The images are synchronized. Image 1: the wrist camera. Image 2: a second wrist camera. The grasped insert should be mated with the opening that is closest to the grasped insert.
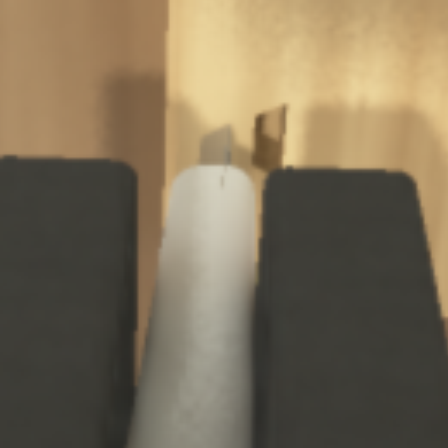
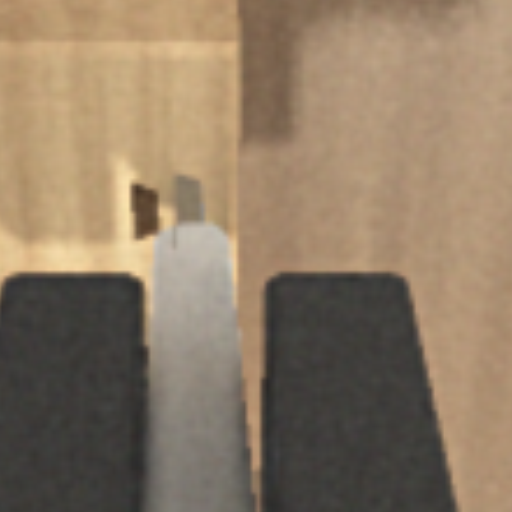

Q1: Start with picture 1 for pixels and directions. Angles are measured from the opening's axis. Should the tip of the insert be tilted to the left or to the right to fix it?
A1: The tip should be tilted to the left.
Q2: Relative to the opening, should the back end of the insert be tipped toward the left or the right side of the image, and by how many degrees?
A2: Toward the right side, 2 degrees
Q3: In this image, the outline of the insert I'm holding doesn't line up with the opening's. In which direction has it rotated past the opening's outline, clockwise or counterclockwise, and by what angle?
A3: Counterclockwise, 6°.
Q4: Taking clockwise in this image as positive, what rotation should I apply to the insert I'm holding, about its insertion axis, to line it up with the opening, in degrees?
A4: +6°
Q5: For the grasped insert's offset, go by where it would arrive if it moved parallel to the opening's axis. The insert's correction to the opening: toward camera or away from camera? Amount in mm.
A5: Toward camera, 1 mm.
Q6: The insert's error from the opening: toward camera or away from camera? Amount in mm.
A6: Away from camera, 1 mm.
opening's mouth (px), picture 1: (268, 141)
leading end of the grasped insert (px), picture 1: (216, 158)
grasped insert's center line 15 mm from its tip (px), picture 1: (206, 280)
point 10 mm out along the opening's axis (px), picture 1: (271, 217)
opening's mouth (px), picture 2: (145, 212)
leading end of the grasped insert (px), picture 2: (190, 200)
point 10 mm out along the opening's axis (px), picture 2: (138, 314)
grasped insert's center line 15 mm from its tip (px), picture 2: (195, 359)
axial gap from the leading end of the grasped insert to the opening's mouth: 0 mm
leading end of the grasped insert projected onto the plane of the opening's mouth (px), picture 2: (190, 198)
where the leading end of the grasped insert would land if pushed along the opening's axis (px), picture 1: (217, 157)
